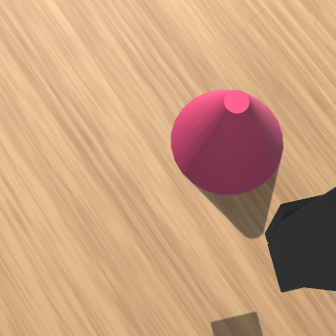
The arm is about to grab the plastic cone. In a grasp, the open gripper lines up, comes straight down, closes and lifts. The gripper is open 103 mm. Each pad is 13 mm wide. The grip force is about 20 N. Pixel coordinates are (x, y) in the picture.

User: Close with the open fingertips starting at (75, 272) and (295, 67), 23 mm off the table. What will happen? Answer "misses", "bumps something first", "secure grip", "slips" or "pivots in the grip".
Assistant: secure grip
